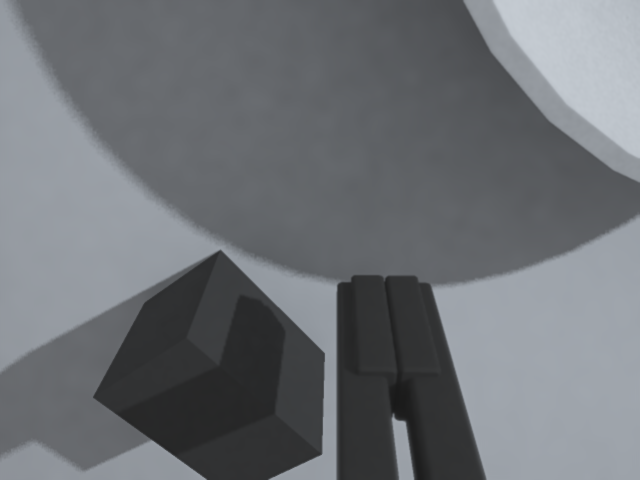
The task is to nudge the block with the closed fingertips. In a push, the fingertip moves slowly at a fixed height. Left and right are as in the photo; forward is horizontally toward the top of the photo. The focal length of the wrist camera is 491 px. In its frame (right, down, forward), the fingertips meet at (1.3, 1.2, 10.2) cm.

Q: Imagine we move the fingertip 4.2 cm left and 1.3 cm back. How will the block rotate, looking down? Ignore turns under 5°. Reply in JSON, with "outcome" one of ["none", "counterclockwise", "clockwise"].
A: {"outcome": "counterclockwise"}
